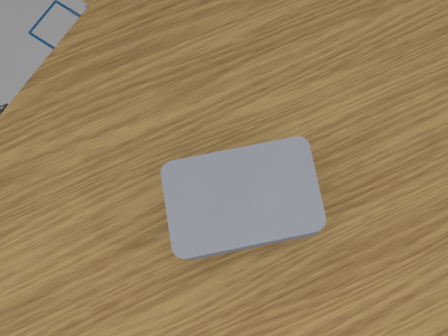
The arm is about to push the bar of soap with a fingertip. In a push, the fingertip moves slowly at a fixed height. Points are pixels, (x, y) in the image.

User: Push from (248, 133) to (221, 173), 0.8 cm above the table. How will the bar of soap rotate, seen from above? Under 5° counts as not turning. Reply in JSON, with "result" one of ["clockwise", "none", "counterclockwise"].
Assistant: {"result": "counterclockwise"}
